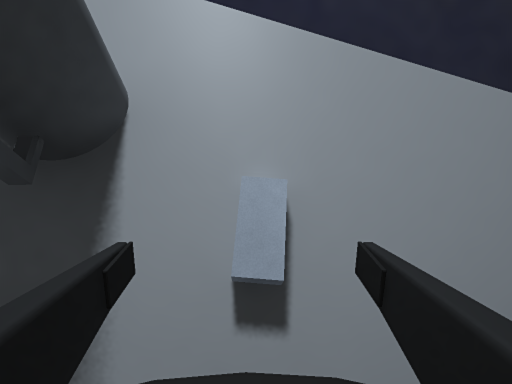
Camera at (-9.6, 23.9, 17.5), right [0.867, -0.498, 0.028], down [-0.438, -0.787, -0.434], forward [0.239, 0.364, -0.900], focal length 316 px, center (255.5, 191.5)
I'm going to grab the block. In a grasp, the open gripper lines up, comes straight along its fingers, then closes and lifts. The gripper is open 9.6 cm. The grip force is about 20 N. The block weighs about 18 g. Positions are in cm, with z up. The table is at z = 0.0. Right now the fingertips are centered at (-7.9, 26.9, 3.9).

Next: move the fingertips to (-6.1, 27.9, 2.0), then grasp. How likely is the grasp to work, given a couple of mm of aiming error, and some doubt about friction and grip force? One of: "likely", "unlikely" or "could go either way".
could go either way
